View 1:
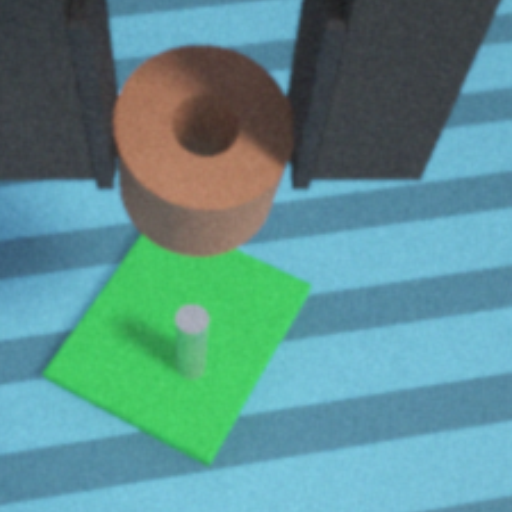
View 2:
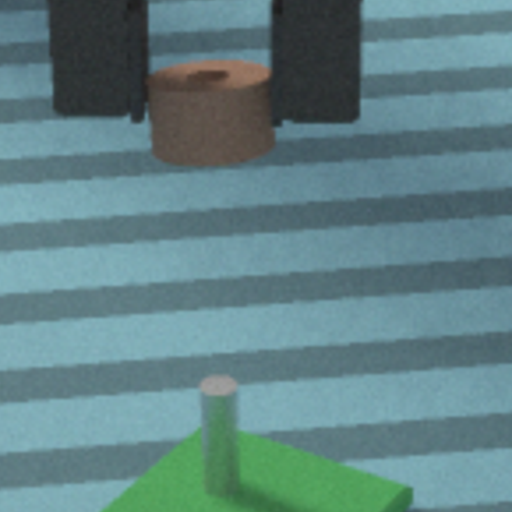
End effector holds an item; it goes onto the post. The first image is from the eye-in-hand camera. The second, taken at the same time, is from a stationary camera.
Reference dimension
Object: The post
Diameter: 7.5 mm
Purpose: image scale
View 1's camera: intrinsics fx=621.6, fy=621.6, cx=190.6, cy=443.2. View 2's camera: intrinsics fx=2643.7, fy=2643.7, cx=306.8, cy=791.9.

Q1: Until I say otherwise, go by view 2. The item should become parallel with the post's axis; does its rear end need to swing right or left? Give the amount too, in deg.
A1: Right, 2.7°
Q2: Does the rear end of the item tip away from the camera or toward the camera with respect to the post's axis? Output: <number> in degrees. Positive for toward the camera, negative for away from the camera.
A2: -11.4
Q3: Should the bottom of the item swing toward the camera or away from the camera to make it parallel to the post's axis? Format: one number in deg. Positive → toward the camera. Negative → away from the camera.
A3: -11.4
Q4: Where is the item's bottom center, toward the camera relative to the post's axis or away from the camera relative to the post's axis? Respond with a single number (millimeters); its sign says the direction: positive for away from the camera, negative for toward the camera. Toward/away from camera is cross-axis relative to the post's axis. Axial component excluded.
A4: 5.7
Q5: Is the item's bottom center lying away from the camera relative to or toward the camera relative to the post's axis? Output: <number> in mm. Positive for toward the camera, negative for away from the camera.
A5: -5.7
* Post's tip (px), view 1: [192, 318]
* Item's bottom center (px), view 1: [196, 184]
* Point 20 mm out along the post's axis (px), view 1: [193, 264]
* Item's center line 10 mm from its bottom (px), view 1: [202, 142]
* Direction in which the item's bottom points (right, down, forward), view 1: [-0.07, 0.15, 0.99]
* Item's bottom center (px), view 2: [213, 149]
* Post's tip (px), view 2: [218, 385]
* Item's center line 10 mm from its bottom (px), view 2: [209, 95]
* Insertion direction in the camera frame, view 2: [0.01, 0.76, 0.65]
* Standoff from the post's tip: 47.5 mm
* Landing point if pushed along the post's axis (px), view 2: [220, 370]
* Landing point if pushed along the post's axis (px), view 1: [192, 341]
